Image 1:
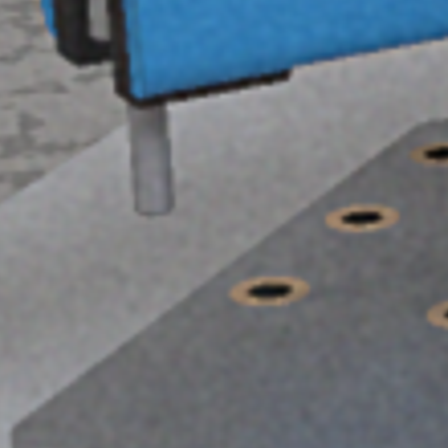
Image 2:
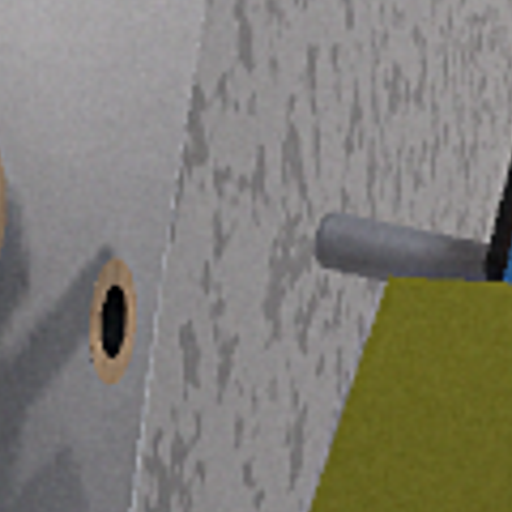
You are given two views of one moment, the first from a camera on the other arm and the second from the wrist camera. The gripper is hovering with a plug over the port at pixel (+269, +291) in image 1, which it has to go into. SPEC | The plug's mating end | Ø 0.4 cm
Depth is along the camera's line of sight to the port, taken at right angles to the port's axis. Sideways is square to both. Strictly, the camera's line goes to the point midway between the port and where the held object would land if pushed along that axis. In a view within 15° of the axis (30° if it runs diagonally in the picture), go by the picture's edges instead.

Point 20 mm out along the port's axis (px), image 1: (255,103)
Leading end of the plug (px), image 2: (319,237)
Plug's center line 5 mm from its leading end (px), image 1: (151,164)
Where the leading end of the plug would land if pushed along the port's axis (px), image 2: (168,224)
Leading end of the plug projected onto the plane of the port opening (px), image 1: (164,314)
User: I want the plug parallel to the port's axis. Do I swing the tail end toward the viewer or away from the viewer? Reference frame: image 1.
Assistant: Toward
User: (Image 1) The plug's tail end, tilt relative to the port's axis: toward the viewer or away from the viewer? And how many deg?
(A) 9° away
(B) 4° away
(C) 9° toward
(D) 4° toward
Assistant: A
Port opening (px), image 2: (113,321)
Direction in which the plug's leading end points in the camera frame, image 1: [0.05, 0.97, 0.24]
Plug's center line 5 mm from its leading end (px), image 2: (392,253)
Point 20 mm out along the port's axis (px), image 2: (428,350)
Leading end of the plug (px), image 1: (155,214)
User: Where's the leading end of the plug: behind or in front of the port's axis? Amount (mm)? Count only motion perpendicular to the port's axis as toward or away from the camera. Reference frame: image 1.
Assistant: 4 mm in front
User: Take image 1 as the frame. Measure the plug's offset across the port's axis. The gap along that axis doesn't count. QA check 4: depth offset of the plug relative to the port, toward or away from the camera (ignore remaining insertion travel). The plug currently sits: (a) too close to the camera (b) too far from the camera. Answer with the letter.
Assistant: a
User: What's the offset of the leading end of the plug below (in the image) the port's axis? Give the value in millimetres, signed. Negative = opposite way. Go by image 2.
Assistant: -7
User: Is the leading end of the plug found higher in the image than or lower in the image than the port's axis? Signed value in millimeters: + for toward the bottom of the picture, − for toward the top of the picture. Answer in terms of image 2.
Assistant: -7
